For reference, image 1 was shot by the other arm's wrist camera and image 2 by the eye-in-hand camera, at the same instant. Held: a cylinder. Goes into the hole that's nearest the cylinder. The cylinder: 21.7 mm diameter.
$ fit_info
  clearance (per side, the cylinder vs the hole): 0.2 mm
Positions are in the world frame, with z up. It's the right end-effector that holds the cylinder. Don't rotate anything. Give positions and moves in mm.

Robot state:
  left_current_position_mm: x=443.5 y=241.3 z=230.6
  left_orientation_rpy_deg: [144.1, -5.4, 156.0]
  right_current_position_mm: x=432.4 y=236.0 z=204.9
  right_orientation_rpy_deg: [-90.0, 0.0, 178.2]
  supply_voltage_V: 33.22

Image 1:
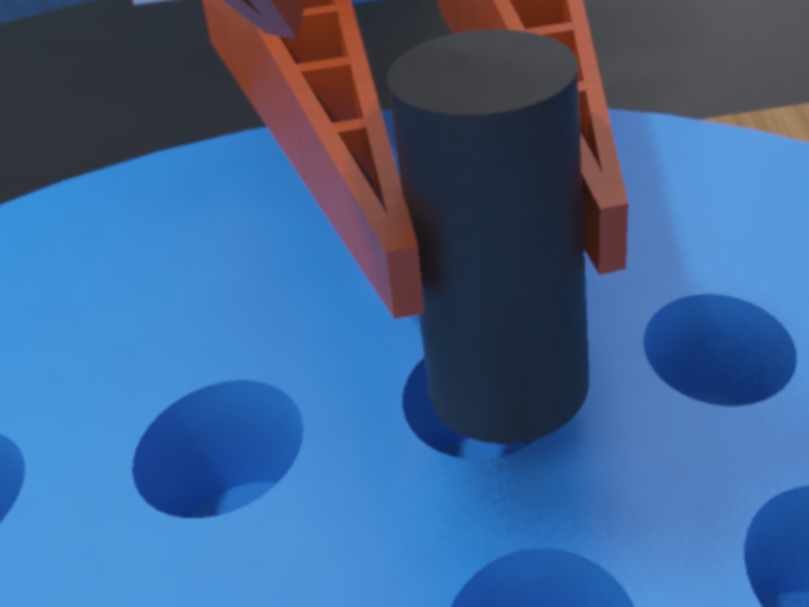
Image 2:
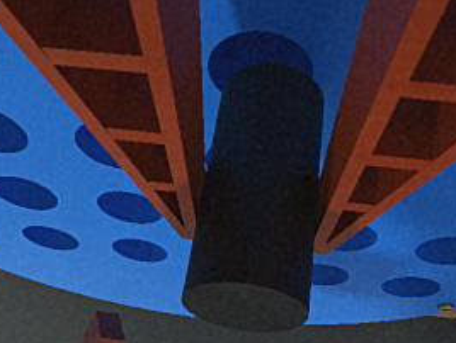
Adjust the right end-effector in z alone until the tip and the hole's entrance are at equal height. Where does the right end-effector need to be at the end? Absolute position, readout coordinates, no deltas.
x=432.4 y=236.0 z=199.9
